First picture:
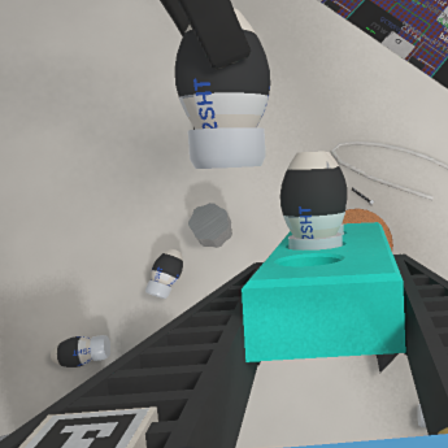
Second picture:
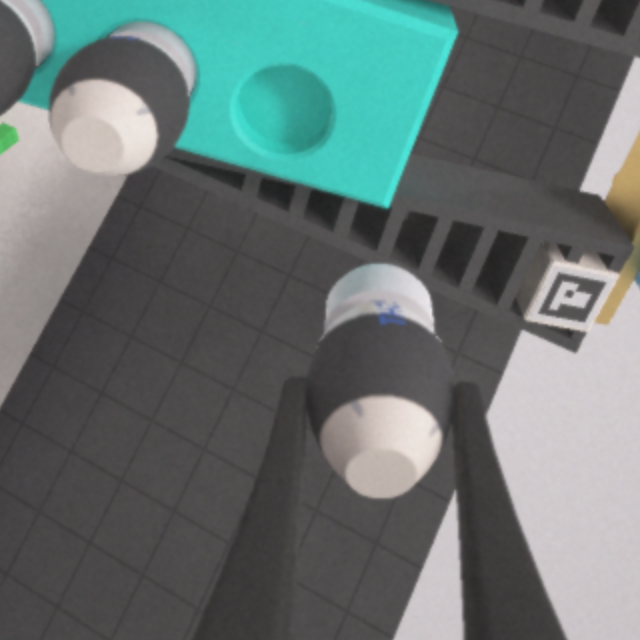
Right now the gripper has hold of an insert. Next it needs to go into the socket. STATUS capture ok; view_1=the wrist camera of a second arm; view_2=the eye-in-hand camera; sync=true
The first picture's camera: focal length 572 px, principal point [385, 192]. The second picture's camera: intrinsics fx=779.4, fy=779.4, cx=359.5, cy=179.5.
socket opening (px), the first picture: [309, 259]
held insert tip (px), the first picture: [228, 167]
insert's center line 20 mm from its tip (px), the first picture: [223, 80]
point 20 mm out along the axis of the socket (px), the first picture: [306, 188]
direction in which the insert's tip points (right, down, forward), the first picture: [0.04, 1.00, 0.07]
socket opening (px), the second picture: [283, 113]
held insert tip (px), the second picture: [378, 300]
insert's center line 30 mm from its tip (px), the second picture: [380, 439]
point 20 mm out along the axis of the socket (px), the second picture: [271, 162]
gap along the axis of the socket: 27.0 mm
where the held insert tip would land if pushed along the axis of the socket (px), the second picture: [377, 217]
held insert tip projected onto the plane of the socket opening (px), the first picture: [235, 281]
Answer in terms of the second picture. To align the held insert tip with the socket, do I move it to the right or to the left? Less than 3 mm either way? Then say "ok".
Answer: left
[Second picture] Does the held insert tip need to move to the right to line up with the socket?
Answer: no
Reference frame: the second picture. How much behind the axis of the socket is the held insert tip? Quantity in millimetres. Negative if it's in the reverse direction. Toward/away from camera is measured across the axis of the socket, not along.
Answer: 20.3
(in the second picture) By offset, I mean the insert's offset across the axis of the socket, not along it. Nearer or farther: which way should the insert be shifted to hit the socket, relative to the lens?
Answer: Nearer
